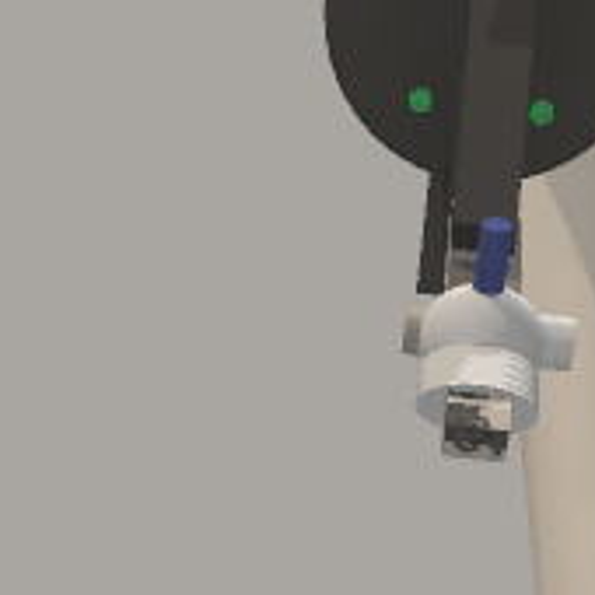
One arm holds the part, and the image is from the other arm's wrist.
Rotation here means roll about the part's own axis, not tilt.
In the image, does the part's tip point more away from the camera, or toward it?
Toward

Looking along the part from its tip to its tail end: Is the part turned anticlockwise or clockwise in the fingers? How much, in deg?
0 degrees
